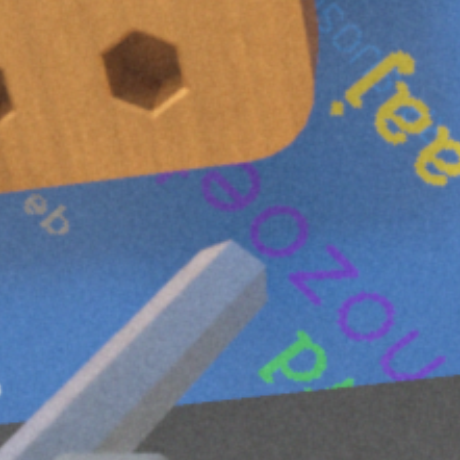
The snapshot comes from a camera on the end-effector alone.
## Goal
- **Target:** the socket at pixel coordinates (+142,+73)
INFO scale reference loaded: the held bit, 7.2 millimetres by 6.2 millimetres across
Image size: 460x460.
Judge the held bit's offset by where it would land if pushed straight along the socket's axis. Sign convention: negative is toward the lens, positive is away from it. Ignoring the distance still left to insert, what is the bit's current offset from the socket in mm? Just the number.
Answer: 8.0
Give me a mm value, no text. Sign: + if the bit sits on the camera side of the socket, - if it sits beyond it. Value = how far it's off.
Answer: -8.0
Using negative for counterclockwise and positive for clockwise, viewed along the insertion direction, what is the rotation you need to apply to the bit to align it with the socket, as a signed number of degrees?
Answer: -8°
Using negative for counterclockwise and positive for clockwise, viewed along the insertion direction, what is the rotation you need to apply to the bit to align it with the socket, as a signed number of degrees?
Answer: -8°
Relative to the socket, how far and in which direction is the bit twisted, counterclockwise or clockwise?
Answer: It's twisted 8° clockwise.
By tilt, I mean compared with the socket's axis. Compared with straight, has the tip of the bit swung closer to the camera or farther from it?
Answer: closer
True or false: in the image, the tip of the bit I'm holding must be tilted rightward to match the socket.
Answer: False
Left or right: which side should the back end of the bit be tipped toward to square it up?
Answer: Right
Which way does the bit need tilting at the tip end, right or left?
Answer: Left
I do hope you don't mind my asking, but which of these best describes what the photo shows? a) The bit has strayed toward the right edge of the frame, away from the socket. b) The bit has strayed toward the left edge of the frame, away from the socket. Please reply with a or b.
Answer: a
